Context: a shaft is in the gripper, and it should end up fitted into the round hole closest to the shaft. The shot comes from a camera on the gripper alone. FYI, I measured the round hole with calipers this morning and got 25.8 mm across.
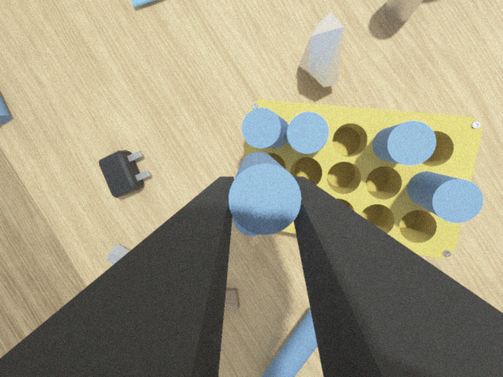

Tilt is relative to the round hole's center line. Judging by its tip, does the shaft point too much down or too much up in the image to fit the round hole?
up

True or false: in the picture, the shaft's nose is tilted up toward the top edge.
True

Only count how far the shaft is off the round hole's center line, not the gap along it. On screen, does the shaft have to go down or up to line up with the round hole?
Down

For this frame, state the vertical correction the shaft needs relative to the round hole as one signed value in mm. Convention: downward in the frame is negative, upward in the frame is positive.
-1.6 mm

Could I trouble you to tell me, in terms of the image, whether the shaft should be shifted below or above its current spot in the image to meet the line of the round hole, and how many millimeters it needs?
Below, 1.6 mm

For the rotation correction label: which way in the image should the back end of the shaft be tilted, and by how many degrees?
Left, 13.4°

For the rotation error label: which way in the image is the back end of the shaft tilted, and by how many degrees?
Right, 13.4°
